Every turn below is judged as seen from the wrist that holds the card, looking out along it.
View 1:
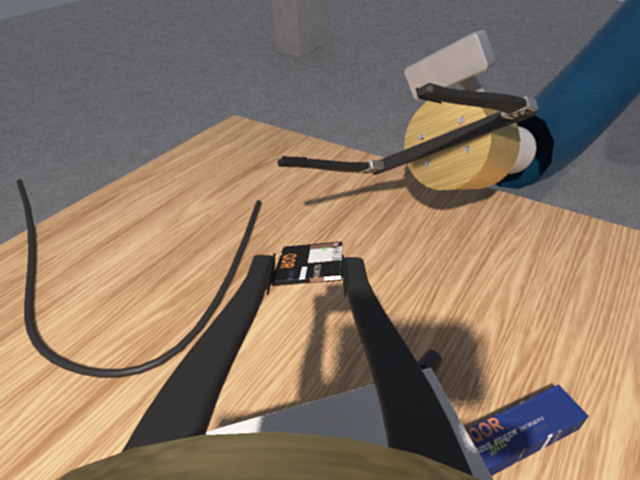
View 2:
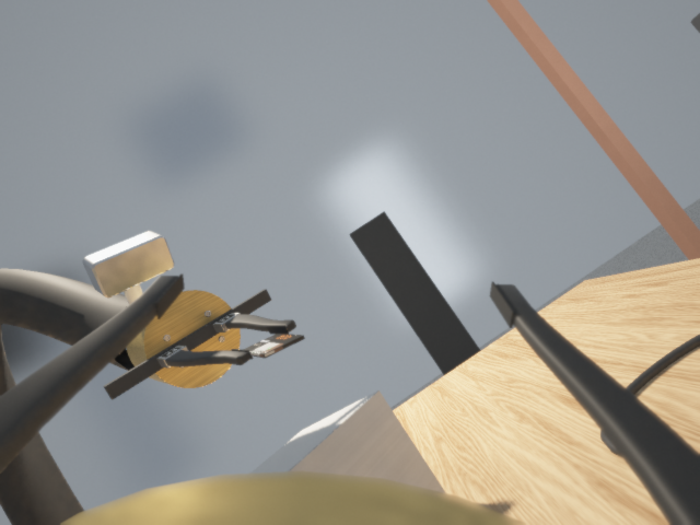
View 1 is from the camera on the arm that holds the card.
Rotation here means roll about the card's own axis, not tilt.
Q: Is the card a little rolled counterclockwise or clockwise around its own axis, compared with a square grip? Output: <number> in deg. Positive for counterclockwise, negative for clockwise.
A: 8
